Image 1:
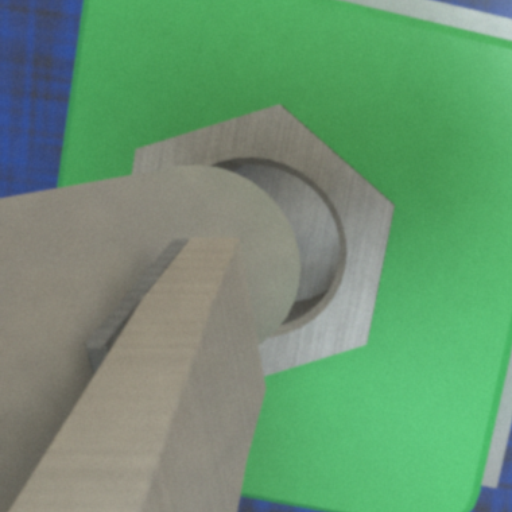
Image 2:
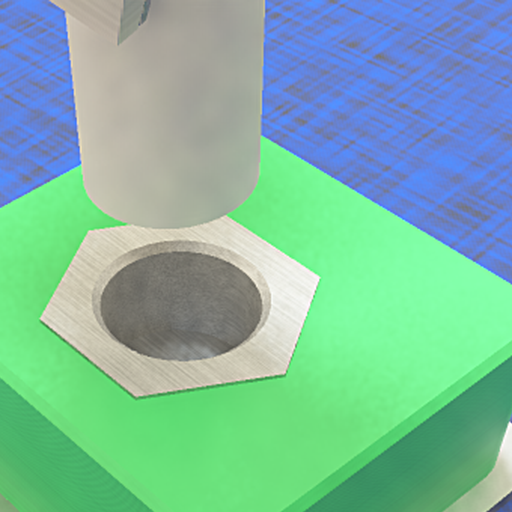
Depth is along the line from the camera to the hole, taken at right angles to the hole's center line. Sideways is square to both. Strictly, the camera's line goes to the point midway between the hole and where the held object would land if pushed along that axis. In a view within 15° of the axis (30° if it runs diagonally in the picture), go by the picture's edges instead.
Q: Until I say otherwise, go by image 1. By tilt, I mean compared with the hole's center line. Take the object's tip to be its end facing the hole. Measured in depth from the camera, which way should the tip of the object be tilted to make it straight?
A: Away from the camera

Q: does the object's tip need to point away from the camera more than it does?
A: yes

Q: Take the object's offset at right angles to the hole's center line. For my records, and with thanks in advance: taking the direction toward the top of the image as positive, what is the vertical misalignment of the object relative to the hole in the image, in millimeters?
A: +3.0 mm

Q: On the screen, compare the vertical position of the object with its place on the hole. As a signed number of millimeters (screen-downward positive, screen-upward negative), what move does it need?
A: +3.0 mm

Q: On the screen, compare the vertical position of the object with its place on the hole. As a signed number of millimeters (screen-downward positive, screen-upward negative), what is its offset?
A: -3.0 mm

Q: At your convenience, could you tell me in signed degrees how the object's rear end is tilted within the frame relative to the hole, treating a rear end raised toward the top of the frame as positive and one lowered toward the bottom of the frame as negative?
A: +3°
